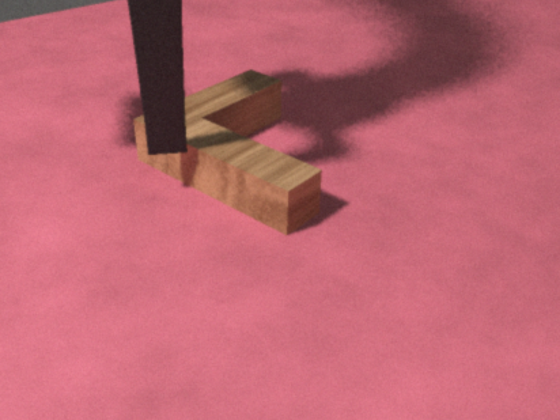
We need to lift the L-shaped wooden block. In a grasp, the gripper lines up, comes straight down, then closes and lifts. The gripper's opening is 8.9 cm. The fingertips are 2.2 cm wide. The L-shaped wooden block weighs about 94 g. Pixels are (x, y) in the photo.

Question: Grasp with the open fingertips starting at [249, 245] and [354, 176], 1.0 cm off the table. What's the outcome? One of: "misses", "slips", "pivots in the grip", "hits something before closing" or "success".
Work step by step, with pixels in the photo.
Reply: Way in: clear.
The fingers overlap it by 1.8 cm from their tips.
Width at the pads: 2.8 cm
Once gripped, the pads press on it head-on.
Weight: about 94 g
Center of mass: [225, 141], 7.8 cm horizontally from the middle of where it's gripped
The pads can hold that.
Answer: success
